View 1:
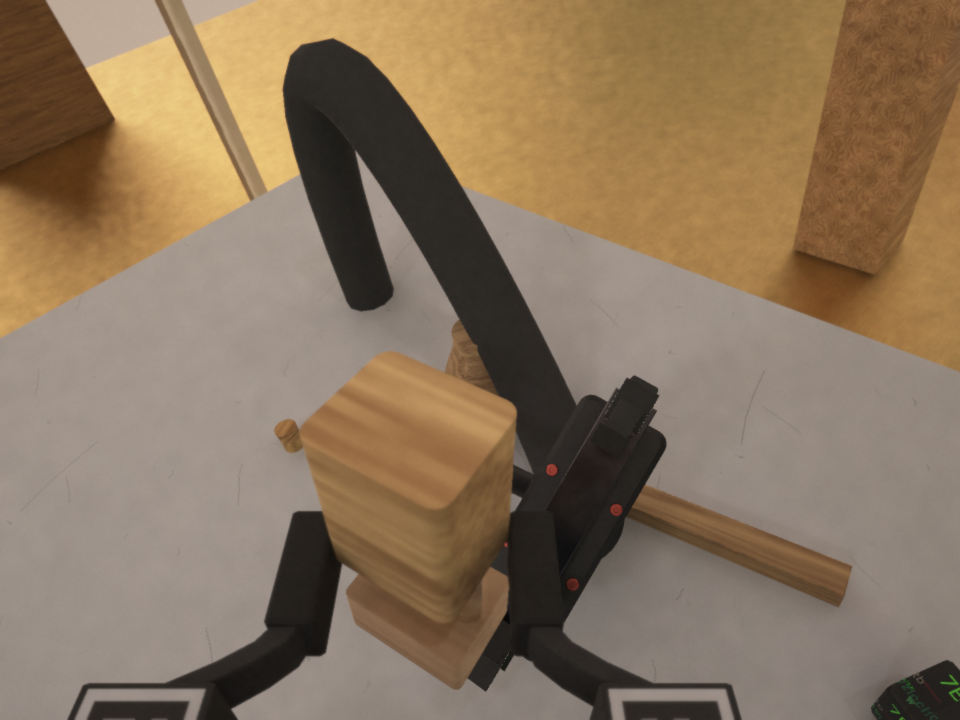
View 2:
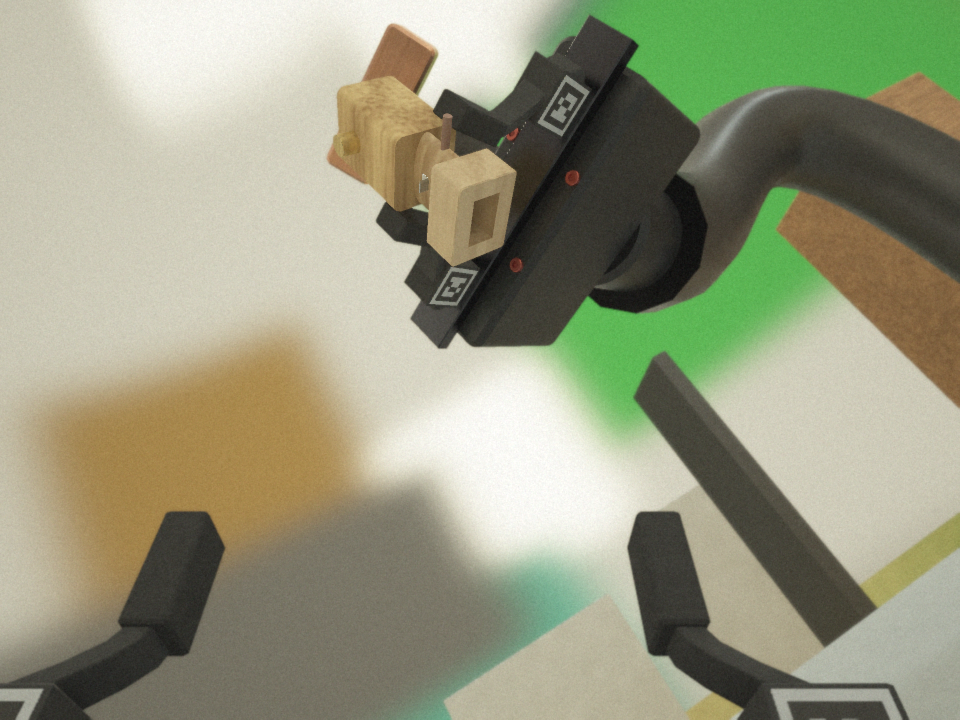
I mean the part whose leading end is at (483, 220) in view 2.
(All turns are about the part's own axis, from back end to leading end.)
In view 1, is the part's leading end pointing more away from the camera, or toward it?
Away

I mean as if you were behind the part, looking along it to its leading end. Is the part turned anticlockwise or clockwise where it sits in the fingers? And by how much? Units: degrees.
31° clockwise
